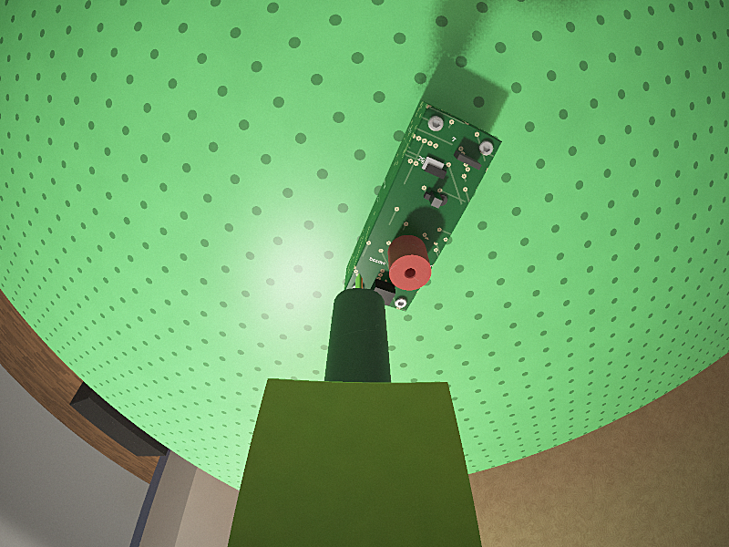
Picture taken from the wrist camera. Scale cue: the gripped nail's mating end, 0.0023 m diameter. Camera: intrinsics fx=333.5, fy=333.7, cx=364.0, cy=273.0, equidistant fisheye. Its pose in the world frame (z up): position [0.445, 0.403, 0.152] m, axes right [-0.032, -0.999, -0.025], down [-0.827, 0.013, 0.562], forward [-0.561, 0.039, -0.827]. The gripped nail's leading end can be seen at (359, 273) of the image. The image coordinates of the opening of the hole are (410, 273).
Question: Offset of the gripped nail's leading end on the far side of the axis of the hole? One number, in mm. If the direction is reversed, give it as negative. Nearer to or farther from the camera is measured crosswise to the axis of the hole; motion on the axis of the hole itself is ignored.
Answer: -15.6
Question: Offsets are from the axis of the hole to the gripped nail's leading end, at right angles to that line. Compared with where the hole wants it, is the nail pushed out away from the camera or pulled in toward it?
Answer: Pulled in
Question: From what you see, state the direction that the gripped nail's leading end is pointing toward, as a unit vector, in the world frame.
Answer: [-0.03, 0.02, -1.00]
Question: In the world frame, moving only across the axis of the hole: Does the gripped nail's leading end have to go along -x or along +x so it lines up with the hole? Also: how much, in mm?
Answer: -x, 14.6 mm
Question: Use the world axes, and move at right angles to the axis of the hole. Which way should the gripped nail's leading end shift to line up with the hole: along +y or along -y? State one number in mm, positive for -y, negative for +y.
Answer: 19.3
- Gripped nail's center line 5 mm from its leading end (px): (359, 282)
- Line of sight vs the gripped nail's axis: 33 degrees
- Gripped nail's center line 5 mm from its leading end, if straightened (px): (358, 282)
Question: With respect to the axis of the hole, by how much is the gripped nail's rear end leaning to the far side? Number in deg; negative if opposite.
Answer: -1
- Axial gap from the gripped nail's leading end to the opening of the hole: 21.3 mm
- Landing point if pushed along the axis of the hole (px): (361, 242)
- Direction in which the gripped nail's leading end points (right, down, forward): [0.00, -0.54, 0.84]
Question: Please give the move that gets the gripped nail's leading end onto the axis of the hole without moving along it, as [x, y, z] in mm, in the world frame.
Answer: [-14.6, -19.3, 0.0]
